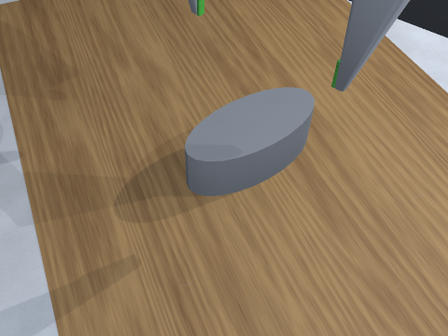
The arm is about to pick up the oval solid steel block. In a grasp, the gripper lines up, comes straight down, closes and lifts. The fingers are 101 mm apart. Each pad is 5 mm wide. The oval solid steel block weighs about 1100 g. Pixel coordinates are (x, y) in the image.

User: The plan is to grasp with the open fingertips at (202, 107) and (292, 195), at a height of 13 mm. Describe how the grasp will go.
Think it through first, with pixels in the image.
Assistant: Way in: clear.
The fingers overlap it by 23 mm from their tips.
Width at the pads: 46 mm
Once gripped, the pads press on it head-on.
Weight: about 1100 g
Center of mass: (250, 140), 6 mm horizontally from the middle of where it's gripped
The pads can hold that.
Answer: It's held firmly, and lifts cleanly.
